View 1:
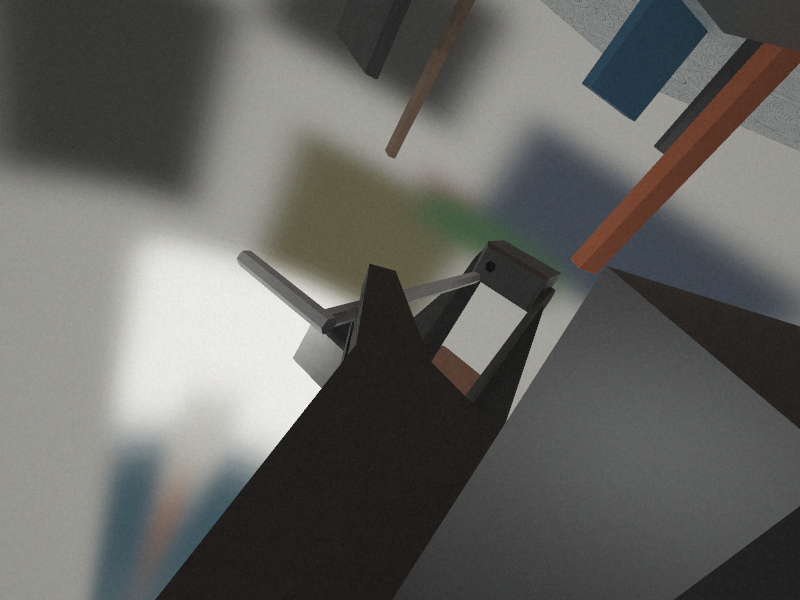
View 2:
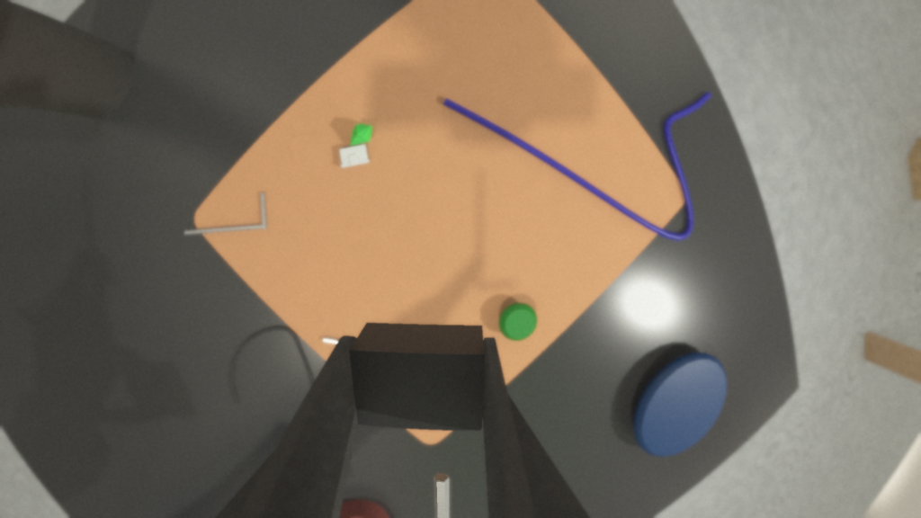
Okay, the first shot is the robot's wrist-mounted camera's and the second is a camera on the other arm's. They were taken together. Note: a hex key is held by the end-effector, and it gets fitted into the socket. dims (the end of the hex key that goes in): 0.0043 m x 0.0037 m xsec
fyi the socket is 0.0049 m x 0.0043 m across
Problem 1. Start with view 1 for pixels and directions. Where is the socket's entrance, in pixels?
(490, 266)
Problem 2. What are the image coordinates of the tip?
(475, 277)
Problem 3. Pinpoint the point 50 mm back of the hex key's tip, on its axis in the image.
(398, 298)
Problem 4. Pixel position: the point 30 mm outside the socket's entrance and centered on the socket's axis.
(459, 273)
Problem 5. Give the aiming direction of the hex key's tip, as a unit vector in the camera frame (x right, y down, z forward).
[0.56, -0.16, 0.81]
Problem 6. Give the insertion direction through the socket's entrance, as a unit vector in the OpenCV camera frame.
[0.56, -0.15, 0.82]
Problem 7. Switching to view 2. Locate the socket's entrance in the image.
(453, 415)
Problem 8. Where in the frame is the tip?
(441, 477)
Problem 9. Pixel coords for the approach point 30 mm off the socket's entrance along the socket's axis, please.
(453, 496)
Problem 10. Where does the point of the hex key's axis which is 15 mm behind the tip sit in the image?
(442, 512)
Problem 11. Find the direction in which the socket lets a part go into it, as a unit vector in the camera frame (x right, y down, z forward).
[0.00, -0.98, -0.21]
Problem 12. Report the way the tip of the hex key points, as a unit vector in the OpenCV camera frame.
[0.01, -0.98, -0.20]
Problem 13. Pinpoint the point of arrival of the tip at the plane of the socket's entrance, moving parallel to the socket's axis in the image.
(440, 415)
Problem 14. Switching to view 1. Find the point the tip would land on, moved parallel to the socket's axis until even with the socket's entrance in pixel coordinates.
(496, 271)
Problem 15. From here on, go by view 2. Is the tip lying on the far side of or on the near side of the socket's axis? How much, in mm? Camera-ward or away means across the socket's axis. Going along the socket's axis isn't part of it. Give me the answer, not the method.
near side, 0.3 mm
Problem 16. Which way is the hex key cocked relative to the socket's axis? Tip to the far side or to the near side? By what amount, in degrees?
far side, 1°
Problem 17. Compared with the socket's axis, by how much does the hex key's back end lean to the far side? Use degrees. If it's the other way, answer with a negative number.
-1
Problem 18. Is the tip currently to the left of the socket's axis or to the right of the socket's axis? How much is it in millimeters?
left, 3.3 mm
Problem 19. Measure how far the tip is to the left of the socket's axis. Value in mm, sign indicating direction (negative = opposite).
3.3
